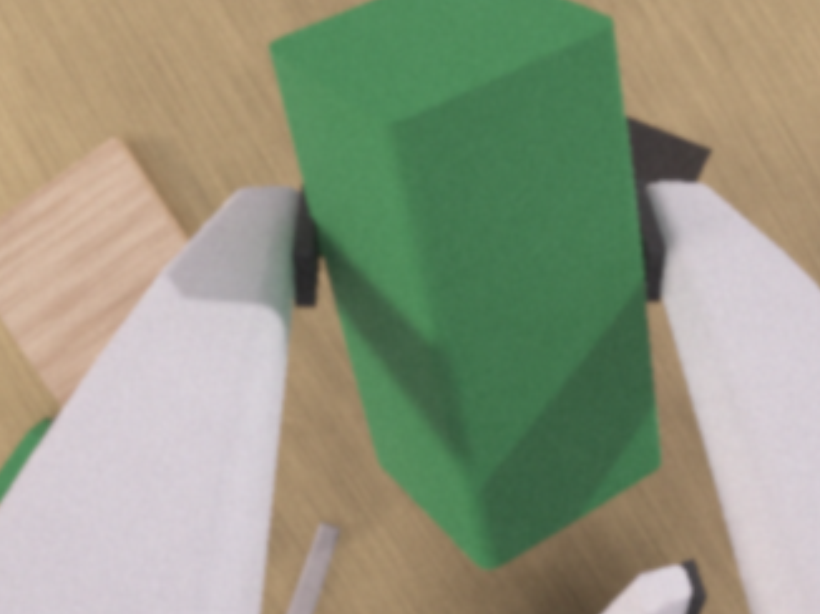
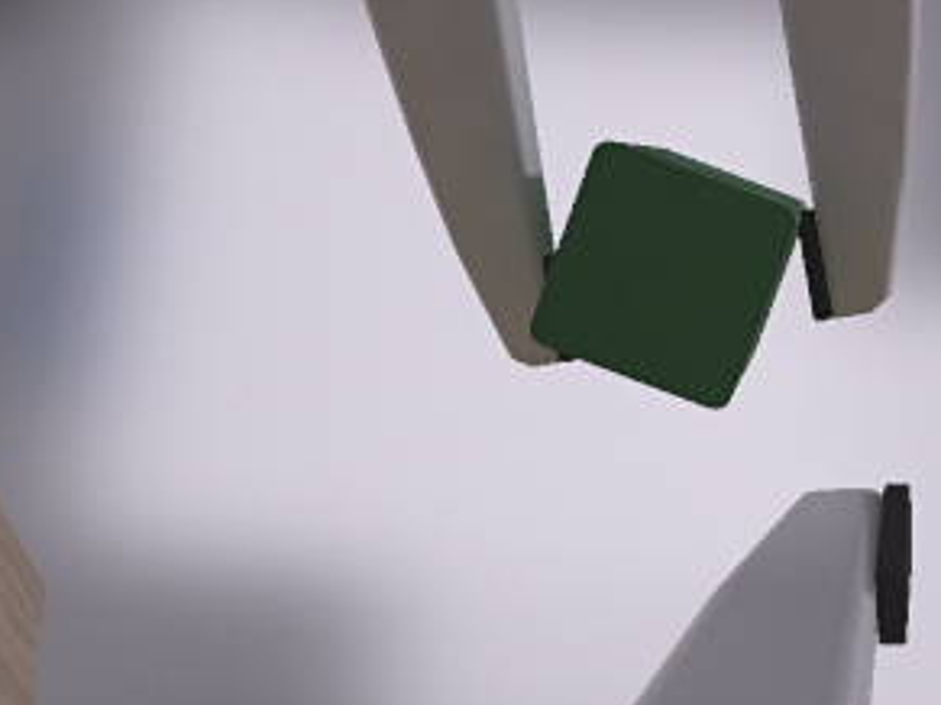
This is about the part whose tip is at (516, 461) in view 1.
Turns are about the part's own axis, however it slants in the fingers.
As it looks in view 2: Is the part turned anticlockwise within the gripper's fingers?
No
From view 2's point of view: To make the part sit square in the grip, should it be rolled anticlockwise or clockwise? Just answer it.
Anticlockwise
